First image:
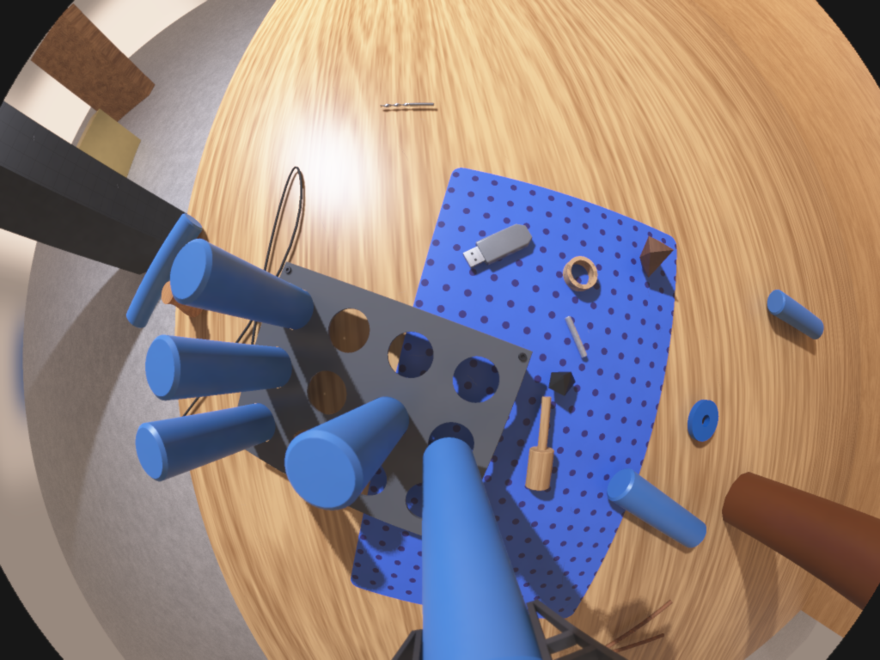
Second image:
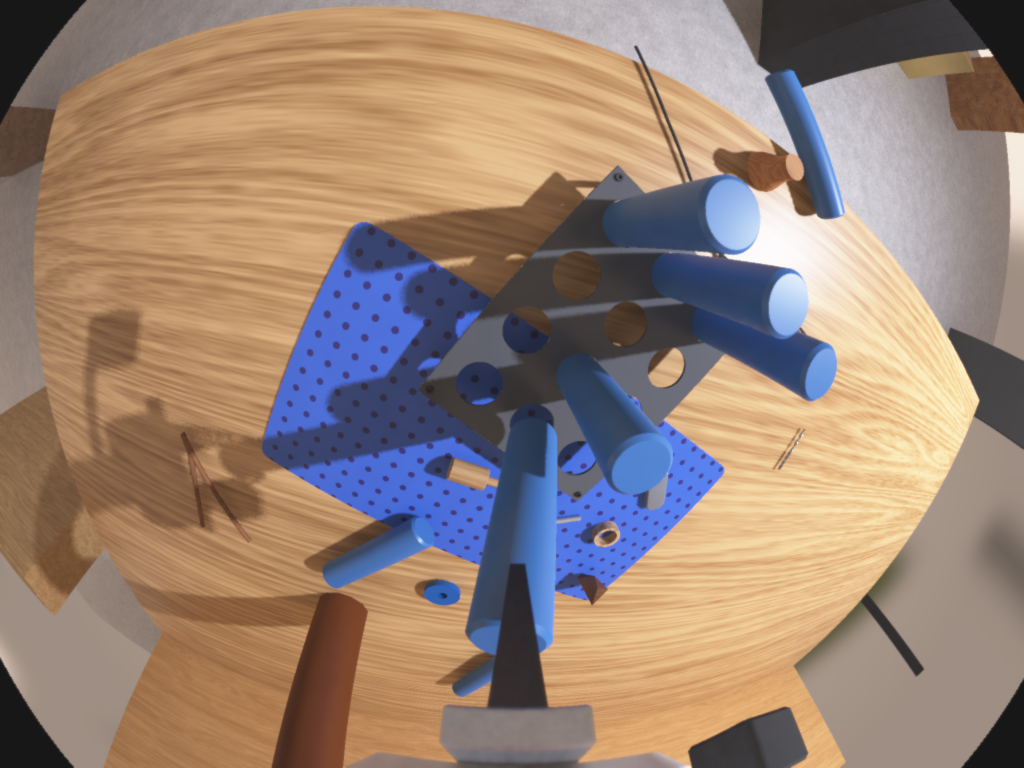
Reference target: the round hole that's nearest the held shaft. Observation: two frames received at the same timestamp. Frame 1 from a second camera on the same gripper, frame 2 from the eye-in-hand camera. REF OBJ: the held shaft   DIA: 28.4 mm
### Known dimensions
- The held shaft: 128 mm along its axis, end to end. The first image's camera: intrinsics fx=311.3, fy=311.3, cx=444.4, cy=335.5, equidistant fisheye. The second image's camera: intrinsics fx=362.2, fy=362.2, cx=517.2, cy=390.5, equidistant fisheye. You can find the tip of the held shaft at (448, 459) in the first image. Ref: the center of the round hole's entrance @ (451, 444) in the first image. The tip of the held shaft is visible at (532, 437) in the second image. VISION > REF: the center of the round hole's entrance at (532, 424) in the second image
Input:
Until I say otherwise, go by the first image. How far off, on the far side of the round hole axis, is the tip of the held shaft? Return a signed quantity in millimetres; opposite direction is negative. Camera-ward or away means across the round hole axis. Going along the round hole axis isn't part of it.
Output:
+3.0

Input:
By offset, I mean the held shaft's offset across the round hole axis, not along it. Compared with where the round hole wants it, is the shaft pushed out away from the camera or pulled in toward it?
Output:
Pushed out

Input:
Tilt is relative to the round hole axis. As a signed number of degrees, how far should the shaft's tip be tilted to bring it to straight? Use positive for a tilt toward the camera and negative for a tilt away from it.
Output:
-9°

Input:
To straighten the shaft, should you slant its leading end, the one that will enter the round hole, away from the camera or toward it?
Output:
away

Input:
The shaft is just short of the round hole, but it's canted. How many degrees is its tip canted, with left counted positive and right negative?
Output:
+6°

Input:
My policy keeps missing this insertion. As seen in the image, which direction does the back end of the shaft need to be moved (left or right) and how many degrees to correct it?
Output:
Left, 6 degrees
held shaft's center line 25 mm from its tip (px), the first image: (451, 481)
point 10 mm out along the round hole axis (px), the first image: (451, 448)
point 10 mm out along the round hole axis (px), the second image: (534, 431)
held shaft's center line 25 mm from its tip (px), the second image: (530, 462)
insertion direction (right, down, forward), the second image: [-0.09, -0.38, 0.92]
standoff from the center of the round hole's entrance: 20.9 mm
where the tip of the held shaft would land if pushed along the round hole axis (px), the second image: (528, 421)
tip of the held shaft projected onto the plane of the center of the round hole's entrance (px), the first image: (448, 448)
